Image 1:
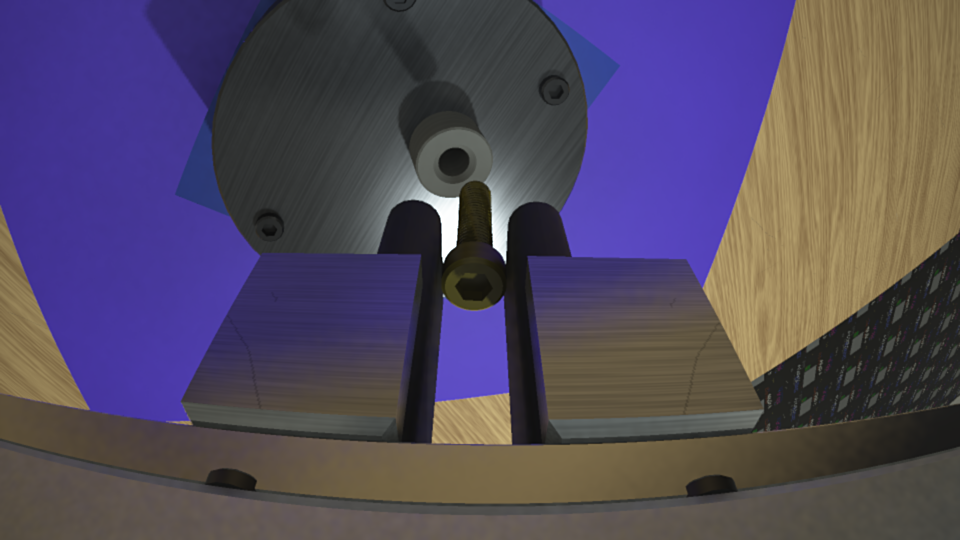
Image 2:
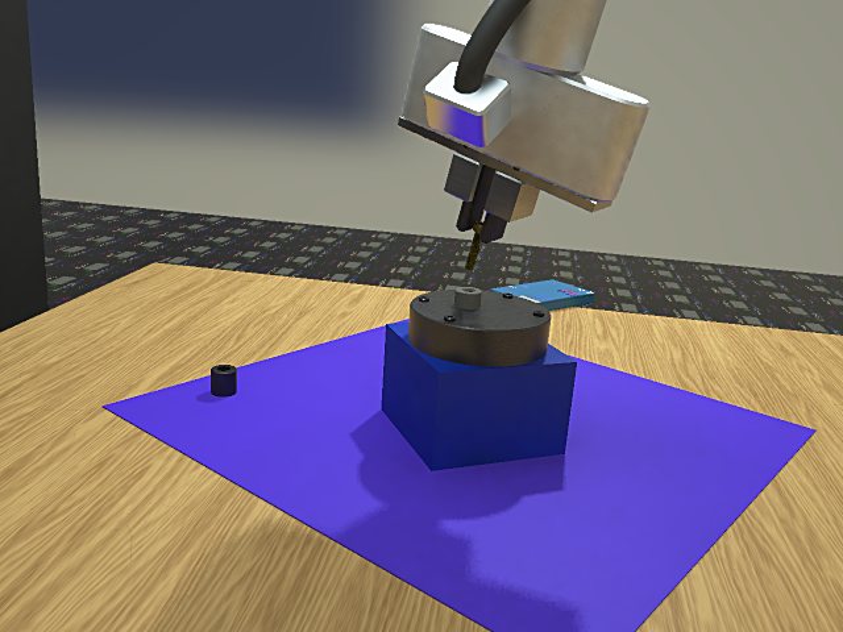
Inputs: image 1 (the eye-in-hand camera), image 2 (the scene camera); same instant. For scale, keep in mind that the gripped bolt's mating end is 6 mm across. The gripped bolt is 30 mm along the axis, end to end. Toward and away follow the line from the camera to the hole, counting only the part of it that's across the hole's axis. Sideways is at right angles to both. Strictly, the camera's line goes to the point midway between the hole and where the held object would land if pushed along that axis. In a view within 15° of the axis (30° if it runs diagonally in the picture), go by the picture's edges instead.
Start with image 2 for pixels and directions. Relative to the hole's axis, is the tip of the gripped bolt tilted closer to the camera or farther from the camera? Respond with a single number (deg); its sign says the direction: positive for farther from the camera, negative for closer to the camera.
10
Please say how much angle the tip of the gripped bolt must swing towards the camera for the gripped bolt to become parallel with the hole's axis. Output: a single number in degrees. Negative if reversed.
10
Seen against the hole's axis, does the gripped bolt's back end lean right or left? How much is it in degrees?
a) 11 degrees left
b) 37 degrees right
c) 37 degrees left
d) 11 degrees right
d
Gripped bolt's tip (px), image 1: (475, 194)
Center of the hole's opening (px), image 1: (455, 164)
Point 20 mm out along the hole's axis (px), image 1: (478, 212)
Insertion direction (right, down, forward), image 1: [-0.25, -0.59, 0.77]
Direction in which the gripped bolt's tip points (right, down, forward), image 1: [0.00, -0.55, 0.83]
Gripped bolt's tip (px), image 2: (469, 268)
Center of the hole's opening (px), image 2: (468, 290)
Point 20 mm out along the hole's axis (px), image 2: (471, 258)
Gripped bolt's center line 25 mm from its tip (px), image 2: (480, 231)
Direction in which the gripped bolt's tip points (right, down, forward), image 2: [-0.24, 0.86, 0.46]
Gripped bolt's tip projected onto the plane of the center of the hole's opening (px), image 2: (467, 289)
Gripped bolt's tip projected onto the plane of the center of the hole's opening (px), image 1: (459, 163)
